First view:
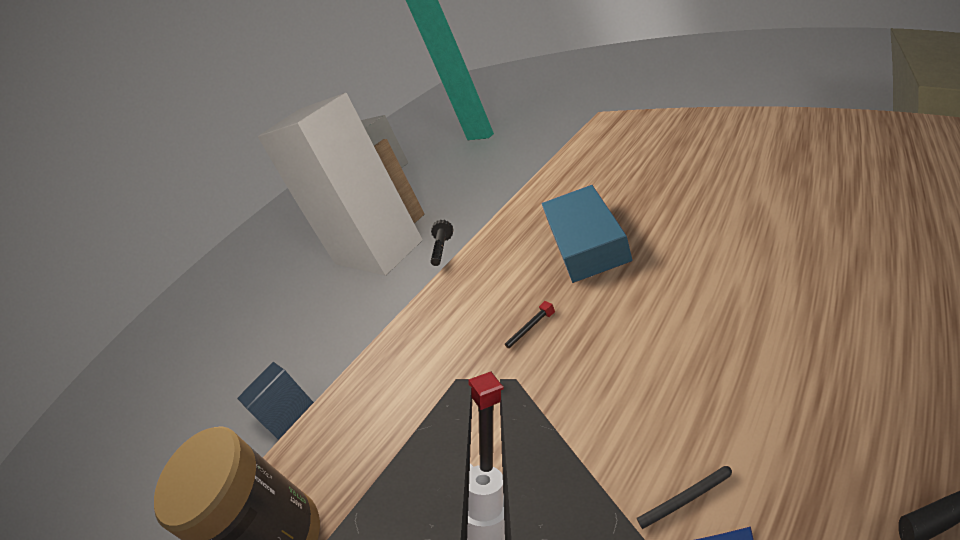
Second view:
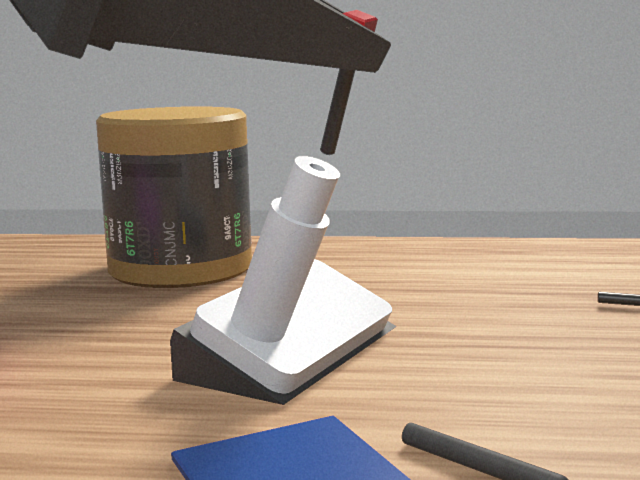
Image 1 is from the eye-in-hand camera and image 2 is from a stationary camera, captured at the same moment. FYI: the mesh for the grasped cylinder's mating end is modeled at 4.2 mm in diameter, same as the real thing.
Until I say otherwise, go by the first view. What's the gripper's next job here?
Tilt the grasped cylinder's back end 8.0° away from the camera, pivoting on its leading end. Shift the grasped cylinder 1.0 mm left and 0.6 mm toward the camera. Then push it straight in.
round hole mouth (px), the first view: (483, 479)
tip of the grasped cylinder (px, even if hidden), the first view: (486, 467)
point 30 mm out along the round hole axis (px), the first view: (482, 408)
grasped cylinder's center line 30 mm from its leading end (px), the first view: (485, 403)
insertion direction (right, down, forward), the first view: [0.00, 0.92, 0.40]
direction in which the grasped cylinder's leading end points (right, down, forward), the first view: [0.00, 0.85, 0.52]
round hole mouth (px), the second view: (317, 167)
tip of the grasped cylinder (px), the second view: (327, 152)
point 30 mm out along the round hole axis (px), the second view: (355, 64)
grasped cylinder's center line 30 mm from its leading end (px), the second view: (353, 46)
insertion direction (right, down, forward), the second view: [-0.33, 0.85, 0.41]
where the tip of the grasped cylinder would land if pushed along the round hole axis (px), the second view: (320, 169)
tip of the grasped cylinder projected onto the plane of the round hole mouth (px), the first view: (486, 478)

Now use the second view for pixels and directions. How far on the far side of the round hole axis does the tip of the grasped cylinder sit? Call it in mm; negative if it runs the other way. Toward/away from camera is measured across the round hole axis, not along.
-0.4
